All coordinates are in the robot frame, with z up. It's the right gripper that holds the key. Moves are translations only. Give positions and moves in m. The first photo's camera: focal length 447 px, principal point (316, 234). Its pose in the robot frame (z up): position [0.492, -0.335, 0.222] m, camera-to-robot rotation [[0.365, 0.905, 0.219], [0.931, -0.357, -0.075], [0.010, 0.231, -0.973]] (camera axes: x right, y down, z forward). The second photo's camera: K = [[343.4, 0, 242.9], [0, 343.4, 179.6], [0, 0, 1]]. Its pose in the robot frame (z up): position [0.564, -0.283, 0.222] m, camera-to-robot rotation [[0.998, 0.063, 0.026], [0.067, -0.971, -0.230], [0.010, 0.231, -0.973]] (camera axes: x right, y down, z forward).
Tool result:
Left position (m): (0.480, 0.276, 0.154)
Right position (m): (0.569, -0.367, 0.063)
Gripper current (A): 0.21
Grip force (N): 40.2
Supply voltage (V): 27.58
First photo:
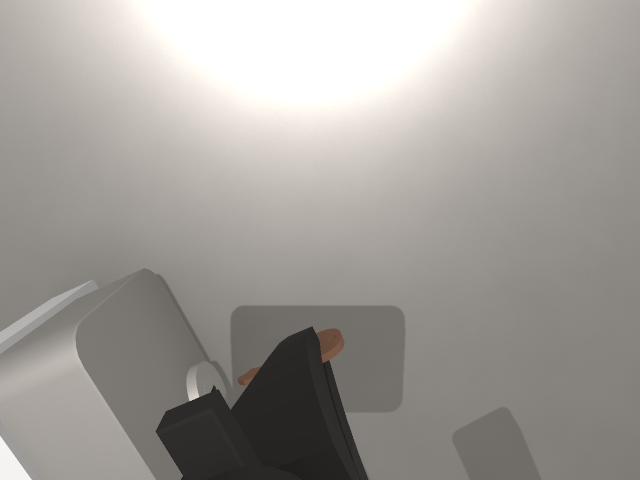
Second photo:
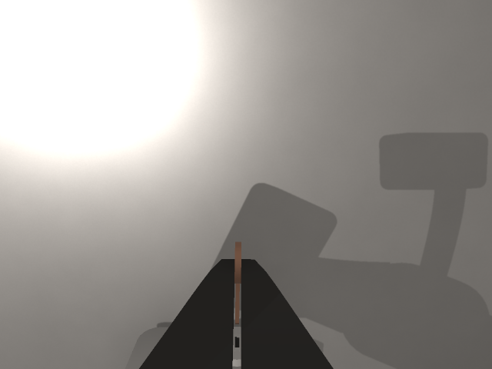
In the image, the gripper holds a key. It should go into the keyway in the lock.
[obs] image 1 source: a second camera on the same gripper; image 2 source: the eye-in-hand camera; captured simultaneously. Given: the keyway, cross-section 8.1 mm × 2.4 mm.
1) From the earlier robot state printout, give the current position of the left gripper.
(0.480, 0.276, 0.154)

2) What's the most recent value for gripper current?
0.21 A

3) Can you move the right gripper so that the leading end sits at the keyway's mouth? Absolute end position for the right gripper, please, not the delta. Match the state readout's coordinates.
(0.570, -0.378, 0.063)
